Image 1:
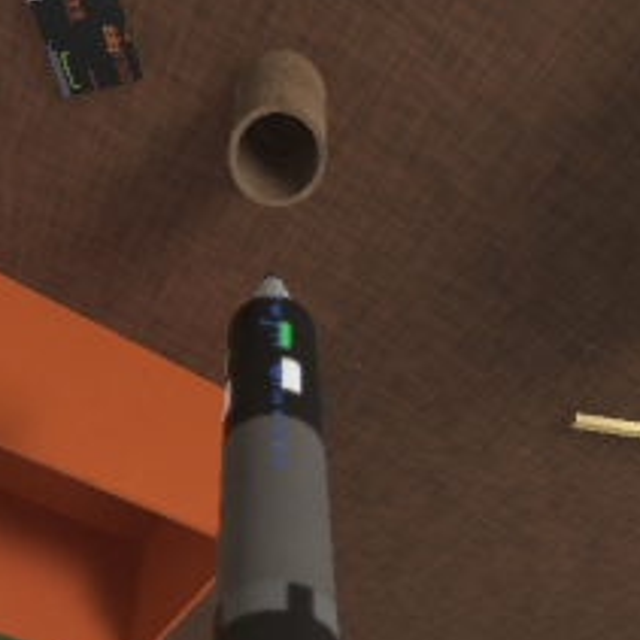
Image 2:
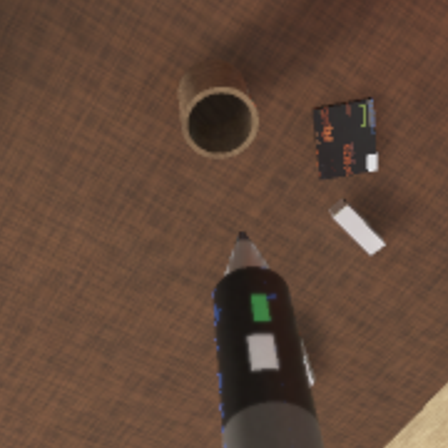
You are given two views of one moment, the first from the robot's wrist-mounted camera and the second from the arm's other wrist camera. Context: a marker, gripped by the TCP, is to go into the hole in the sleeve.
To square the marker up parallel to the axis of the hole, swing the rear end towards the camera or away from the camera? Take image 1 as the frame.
Away

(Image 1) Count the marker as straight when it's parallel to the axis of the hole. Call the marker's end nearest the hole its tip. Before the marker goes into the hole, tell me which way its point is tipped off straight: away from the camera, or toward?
Away

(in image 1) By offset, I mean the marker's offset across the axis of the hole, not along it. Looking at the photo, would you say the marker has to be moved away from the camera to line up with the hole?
Yes

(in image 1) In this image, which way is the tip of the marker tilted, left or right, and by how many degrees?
Left, 2 degrees
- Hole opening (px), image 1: (277, 157)
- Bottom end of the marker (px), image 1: (271, 275)
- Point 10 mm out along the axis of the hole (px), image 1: (276, 176)
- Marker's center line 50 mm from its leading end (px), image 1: (272, 409)
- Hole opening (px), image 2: (220, 123)
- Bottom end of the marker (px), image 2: (242, 233)
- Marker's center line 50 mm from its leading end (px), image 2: (262, 377)
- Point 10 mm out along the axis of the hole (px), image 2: (223, 134)
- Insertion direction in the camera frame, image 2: [-0.03, -0.43, 0.90]
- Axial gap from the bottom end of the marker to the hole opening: 65.4 mm
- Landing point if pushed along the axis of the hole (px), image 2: (219, 139)
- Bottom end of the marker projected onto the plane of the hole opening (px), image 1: (278, 134)

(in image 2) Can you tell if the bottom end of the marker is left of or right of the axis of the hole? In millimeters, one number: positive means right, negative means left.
-1.7

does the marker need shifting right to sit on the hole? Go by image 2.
yes
